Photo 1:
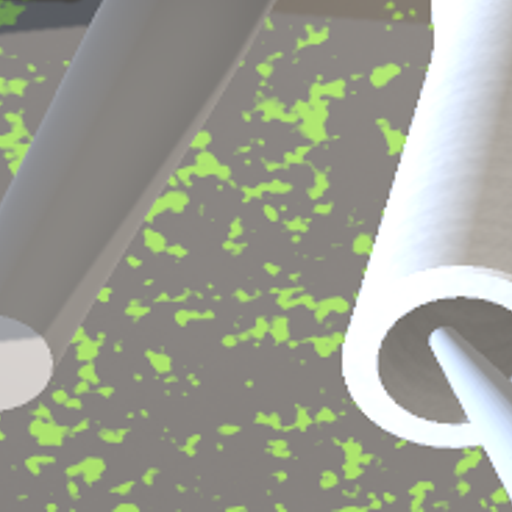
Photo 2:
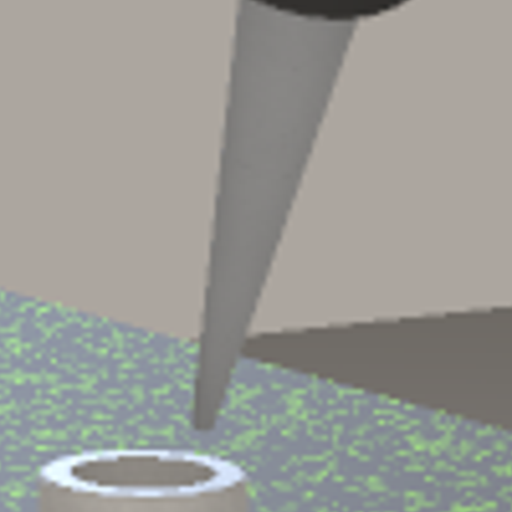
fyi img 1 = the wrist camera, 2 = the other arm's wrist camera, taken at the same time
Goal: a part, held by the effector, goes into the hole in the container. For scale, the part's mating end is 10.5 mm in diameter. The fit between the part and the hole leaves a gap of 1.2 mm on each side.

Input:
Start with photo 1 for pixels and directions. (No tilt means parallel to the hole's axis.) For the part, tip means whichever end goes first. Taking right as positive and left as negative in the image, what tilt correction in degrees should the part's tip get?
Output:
26°
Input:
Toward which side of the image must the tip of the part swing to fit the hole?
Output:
Right
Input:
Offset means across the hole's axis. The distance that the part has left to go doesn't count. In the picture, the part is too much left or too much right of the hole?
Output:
Too much left
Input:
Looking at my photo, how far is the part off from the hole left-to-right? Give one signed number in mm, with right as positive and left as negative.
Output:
-2 mm
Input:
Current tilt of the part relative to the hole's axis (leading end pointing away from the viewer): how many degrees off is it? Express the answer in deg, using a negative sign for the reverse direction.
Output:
11
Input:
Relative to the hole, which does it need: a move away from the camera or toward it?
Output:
away
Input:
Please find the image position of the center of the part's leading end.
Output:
(442, 337)
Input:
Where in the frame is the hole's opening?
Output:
(459, 361)
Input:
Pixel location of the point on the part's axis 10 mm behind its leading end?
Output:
(488, 396)
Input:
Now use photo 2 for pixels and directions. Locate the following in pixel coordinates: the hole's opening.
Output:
(143, 472)
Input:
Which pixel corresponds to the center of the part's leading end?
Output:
(202, 424)
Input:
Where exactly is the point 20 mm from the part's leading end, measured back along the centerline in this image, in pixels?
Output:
(244, 242)
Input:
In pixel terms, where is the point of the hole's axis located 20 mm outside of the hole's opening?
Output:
(146, 248)
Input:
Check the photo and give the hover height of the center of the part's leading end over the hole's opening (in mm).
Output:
4
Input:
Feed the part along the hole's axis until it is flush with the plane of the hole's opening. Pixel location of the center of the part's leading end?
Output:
(201, 469)
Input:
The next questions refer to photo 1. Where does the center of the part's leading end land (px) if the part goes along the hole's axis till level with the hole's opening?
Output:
(449, 307)
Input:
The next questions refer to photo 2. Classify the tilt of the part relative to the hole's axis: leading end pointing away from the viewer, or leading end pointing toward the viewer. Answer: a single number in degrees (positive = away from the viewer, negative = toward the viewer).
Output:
26
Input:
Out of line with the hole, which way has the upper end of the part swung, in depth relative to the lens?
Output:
Toward the lens
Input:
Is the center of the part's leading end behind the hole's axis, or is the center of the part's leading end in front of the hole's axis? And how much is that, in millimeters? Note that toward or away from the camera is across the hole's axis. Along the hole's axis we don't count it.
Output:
2 mm behind
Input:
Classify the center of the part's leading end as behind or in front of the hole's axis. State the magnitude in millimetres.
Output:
2 mm behind
